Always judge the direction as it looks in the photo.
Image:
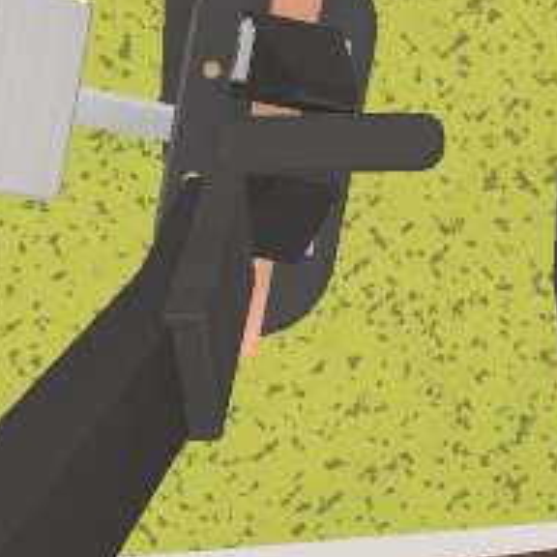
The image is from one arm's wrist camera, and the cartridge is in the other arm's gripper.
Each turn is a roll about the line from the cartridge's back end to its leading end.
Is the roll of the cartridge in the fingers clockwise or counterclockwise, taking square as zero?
Counterclockwise
